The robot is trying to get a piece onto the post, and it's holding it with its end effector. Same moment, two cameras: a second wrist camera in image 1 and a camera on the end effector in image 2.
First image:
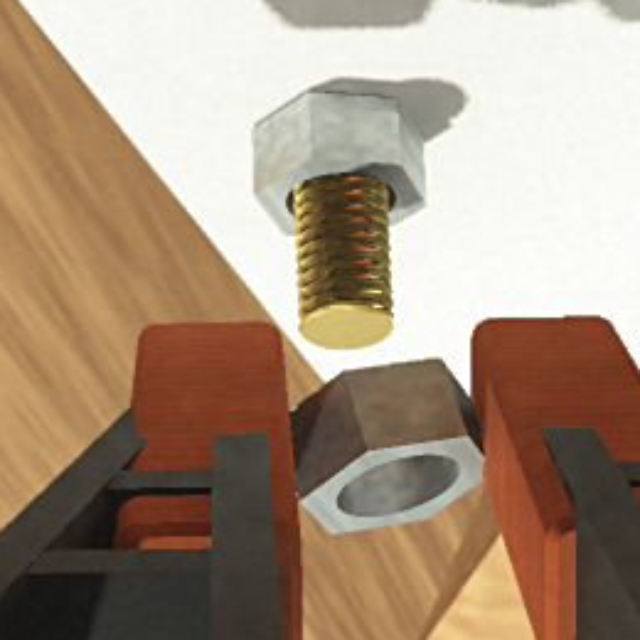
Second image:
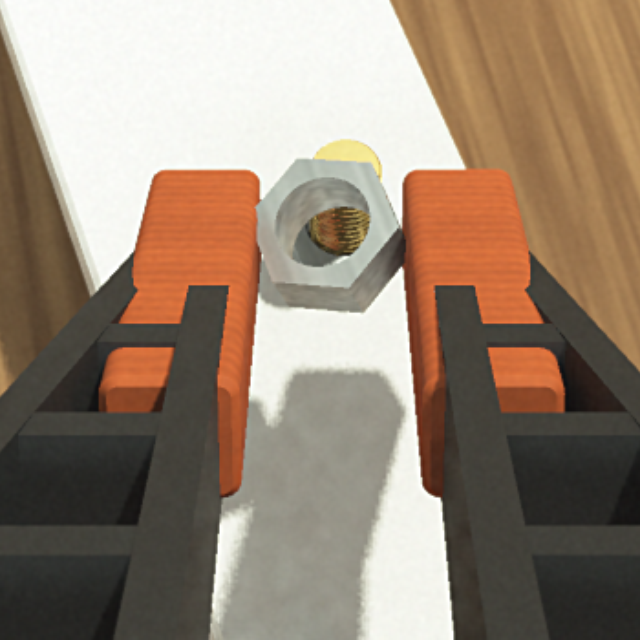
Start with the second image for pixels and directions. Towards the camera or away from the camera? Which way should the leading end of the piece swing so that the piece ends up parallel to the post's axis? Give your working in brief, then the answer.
Leading end at [338, 250]
10 mm back along its center line: [305, 192]
If it were straight, that would be at [339, 186]
The difference has a component of 4.0 px towards the camera
At about 13.08 px/mm, that's 4.0 / 13.08 = 0.3 mm
Its back end leans asin(0.3 / 10) = 2° that way, so its leading end points away from the camera
=> Towards
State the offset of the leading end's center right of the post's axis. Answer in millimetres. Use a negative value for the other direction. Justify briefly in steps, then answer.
Leading end at [338, 250], post at [345, 169]
Gap along the axis ≈ 10.8 mm
Pushed straight on, it lands at [338, 310]
Its miss has a component of 5.8 px left
Scale that way ≈ 12.66 px/mm
Offset = 5.8 / 12.66 = 0.5 mm
=> -0.5
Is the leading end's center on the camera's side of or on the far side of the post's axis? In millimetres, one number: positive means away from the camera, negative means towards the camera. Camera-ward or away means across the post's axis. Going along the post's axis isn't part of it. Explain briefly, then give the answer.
The second image: leading end at [338, 250], post at [345, 169]
The first image: leading end at [372, 404], post at [346, 330]
Let g be the gap along the axis, d the offset away from the second image's camera, and s the offset to the right in the second image
s ≈ -0.5 mm
In the second image it looks -5.9 mm out along the axis: 0.47 g + 0.88 d = -5.9
In the first image it looks 4.0 mm out along the axis: 0.89 g + 0.45 d - 0.03 s = 4.0
Solving: g = 10.8 mm, d = -12.5 mm
=> -12.5
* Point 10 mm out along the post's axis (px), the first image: [353, 482]
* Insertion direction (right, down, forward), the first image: [0.00, -0.88, 0.48]
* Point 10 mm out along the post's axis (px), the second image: [346, 107]
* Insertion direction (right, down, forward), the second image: [0.00, 0.47, 0.88]
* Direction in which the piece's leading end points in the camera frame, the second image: [0.23, 0.44, 0.87]
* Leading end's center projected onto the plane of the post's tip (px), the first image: [363, 230]
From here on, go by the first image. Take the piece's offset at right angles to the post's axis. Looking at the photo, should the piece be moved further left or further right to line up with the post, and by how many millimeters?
Further left, 1.3 mm
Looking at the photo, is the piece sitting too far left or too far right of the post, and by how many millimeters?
Too far right, 1.3 mm
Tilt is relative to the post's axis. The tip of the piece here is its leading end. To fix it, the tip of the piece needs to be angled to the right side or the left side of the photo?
It needs to be angled to the right side.
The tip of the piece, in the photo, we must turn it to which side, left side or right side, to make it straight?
right
